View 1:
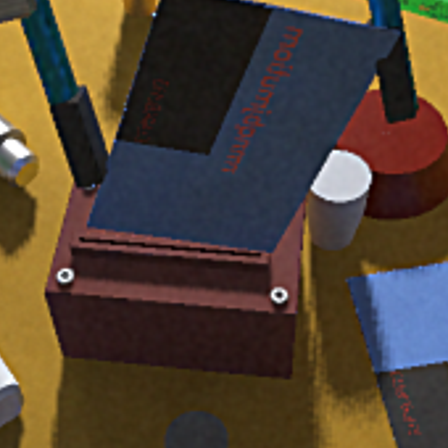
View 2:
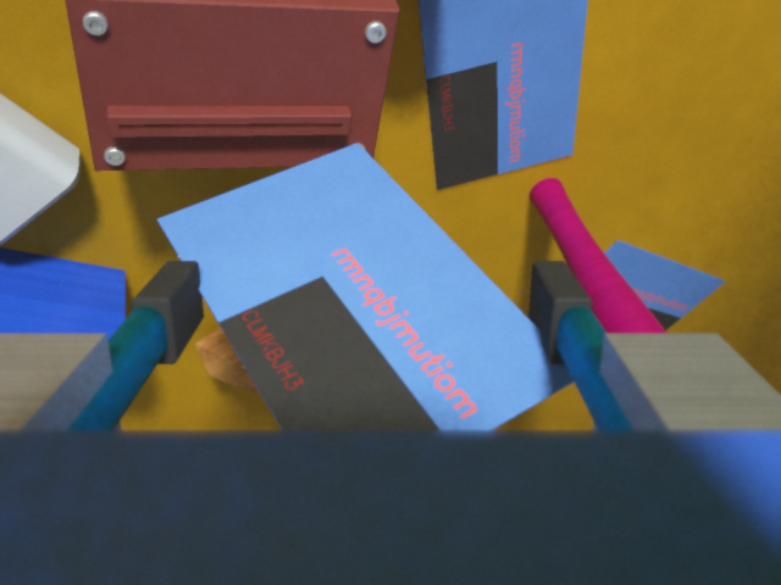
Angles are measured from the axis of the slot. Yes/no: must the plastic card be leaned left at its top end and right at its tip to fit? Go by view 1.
yes
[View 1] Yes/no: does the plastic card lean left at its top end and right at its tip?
no
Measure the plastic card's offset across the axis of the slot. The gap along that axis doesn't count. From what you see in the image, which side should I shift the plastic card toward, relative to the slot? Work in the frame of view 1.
The left
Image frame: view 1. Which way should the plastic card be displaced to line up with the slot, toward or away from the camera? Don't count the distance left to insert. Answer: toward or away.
away
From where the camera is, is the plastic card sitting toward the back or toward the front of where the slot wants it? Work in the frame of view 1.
front
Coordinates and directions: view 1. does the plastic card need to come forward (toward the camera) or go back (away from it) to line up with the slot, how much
back, 7 mm
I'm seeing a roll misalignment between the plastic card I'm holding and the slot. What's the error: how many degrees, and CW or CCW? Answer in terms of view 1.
10° CCW
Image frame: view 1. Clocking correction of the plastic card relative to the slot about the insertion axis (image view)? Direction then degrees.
CW 10 deg
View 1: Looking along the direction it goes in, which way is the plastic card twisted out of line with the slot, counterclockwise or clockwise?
It's twisted 10° counterclockwise out of line.
